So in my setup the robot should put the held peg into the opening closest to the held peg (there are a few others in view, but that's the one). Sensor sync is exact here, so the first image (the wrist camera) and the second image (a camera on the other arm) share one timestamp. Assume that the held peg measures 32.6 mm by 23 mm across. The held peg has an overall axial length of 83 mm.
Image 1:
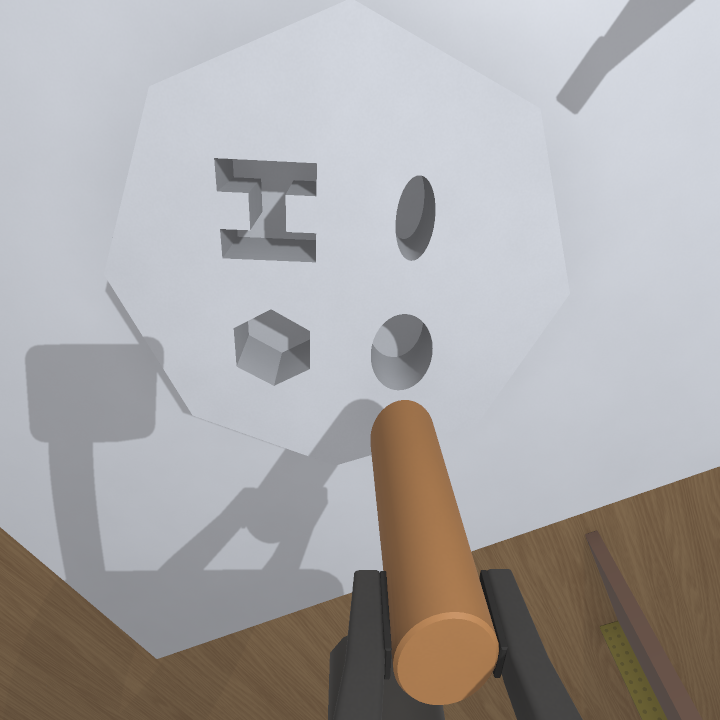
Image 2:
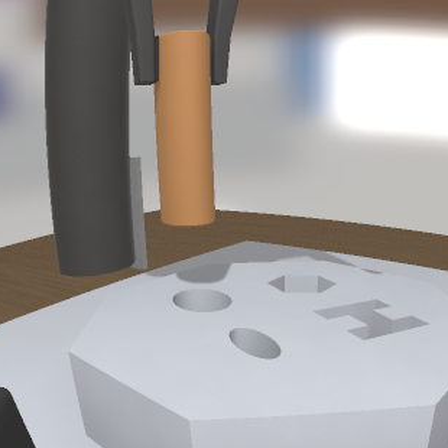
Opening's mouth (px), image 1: [401, 353]
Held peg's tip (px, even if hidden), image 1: [402, 437]
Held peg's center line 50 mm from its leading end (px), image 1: [423, 545]
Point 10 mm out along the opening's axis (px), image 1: [404, 365]
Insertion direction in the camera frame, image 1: [-0.02, -0.49, 0.87]
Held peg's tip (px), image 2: [188, 221]
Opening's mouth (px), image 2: [201, 299]
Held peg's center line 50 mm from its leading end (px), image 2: [182, 110]
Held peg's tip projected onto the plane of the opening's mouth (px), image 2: [191, 289]
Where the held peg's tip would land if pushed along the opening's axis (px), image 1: [394, 390]
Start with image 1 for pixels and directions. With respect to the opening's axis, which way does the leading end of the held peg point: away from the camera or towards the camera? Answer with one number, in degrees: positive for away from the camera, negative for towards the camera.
1
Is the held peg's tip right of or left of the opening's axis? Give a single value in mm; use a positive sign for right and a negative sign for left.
-5.2
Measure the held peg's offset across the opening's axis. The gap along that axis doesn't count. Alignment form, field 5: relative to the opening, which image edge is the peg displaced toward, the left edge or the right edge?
Left edge
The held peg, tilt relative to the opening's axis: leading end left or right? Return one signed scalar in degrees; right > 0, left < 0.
-1
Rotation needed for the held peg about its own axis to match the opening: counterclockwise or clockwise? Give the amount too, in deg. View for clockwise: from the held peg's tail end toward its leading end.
Clockwise, 3 degrees
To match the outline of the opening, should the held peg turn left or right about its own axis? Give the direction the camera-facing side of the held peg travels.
Right
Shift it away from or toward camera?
Toward
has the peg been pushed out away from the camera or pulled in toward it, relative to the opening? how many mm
pushed out away from the camera, 16.3 mm
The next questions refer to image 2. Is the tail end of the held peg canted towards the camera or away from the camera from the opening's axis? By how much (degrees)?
Towards, 1 degree
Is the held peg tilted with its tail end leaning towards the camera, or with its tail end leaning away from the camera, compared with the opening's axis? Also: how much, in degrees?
Towards, 1 degree
